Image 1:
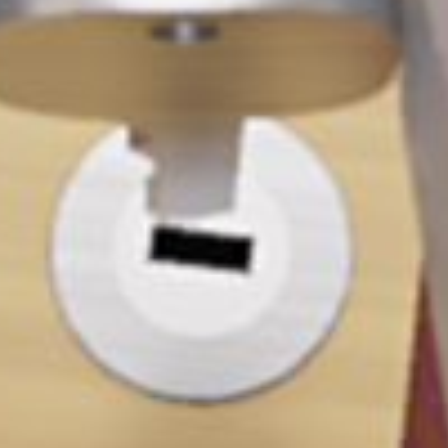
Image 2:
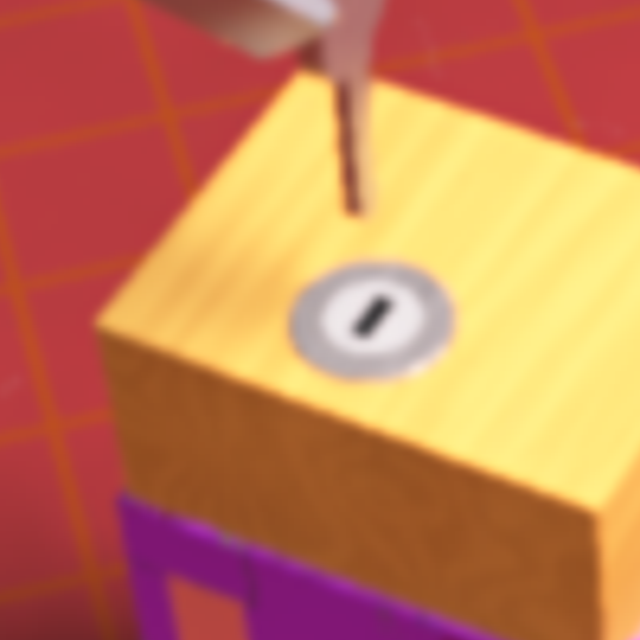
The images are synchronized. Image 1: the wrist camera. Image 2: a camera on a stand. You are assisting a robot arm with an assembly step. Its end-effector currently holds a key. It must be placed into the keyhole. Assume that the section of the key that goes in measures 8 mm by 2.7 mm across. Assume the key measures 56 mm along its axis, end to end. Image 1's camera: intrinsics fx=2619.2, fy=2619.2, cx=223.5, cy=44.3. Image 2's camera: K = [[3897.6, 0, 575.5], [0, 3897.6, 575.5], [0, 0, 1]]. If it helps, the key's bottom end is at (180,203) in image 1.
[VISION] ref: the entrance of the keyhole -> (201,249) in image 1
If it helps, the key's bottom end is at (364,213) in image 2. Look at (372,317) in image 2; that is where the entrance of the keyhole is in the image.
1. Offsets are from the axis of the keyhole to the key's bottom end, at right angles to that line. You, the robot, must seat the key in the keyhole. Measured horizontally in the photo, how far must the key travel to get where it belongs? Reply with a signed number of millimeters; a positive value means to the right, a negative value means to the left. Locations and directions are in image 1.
+1.5 mm
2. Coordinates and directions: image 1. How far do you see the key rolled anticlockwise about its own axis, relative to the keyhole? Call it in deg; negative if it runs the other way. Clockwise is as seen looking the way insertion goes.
8.3
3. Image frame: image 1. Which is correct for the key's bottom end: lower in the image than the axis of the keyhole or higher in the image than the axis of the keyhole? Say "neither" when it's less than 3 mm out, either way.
neither
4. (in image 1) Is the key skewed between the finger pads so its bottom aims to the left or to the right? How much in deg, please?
0.4° left
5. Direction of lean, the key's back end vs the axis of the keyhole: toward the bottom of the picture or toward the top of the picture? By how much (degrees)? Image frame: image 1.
1.2° up
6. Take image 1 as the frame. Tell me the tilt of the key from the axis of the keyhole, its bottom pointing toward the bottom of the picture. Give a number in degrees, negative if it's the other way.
1.2
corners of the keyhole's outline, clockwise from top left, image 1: (149,220), (258,234), (252,277), (143,263)
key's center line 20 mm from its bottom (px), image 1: (181,136)
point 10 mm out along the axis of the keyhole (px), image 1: (201,225)
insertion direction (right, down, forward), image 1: [-0.01, 0.26, 0.97]
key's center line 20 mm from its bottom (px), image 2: (355,109)
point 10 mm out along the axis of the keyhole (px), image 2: (367,268)
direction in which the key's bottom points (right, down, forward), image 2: [0.02, 0.63, 0.78]
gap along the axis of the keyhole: 19.4 mm
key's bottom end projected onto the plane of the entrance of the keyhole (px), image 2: (375,309)
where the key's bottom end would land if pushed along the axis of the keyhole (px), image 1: (182,251)
